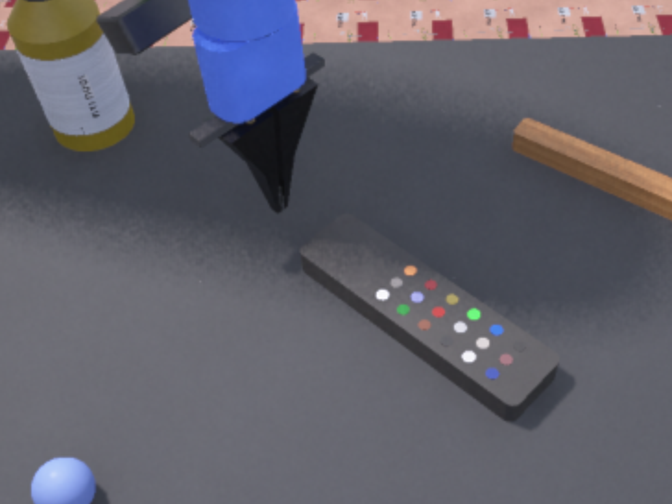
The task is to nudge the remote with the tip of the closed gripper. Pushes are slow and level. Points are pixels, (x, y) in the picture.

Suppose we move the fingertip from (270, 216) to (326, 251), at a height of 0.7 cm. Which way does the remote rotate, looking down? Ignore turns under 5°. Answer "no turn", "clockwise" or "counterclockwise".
no turn
